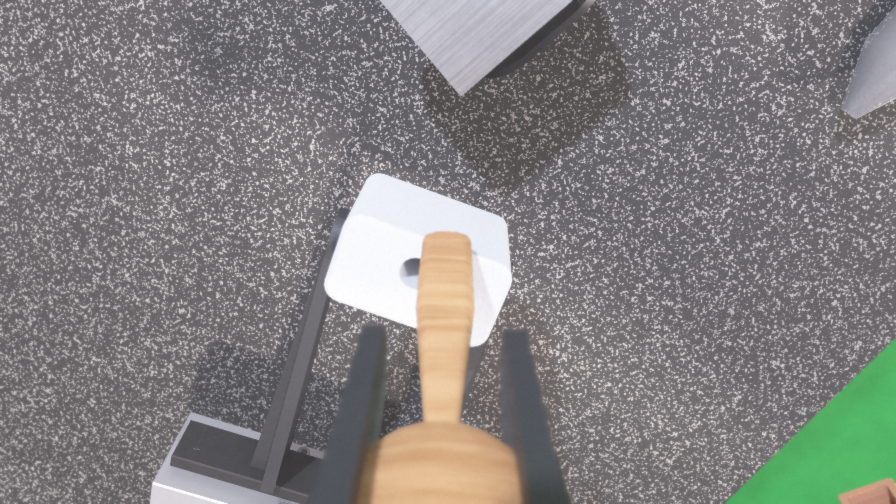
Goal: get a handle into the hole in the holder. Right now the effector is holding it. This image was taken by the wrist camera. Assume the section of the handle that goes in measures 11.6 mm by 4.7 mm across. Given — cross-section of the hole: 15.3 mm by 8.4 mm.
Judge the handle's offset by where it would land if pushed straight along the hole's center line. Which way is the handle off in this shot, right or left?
It's off to the right.

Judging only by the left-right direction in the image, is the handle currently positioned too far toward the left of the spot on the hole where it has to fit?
No

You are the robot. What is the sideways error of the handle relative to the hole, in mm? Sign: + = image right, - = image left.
+2.9 mm

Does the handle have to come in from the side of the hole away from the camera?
No

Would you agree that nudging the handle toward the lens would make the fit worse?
Yes

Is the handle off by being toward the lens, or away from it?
Toward the lens, 11.7 mm.

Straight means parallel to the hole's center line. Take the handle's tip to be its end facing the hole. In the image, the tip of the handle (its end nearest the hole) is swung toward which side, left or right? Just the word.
left

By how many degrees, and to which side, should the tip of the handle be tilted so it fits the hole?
2° to the right

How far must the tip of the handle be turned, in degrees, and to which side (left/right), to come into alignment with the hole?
2 degrees, right

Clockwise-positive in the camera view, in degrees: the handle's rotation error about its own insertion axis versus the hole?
-19°

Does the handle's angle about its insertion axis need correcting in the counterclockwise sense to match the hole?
No.

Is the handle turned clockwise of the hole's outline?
No.
